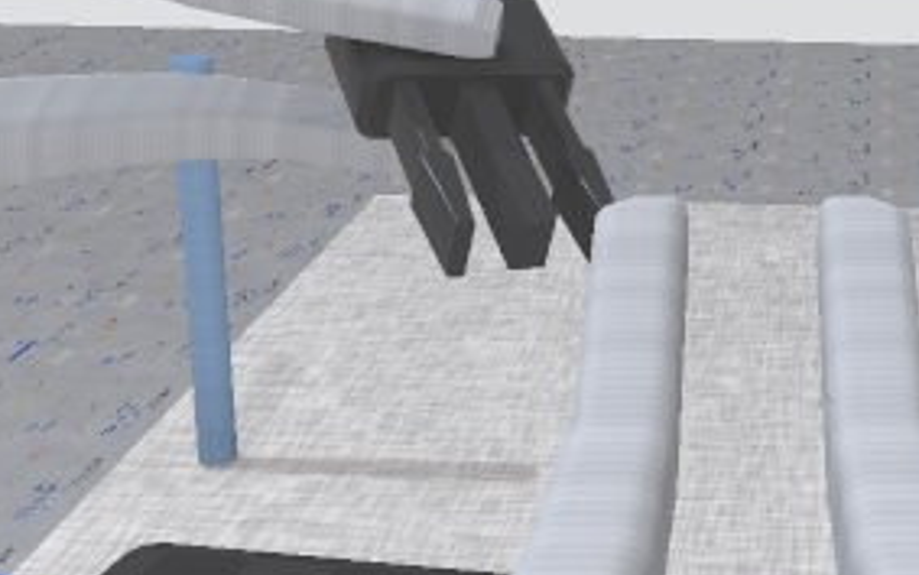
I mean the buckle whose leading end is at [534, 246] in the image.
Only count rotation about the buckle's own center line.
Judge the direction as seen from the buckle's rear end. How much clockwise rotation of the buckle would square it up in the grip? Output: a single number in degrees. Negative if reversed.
5

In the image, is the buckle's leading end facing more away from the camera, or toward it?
toward

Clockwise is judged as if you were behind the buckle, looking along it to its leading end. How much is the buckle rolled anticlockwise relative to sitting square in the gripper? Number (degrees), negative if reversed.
5
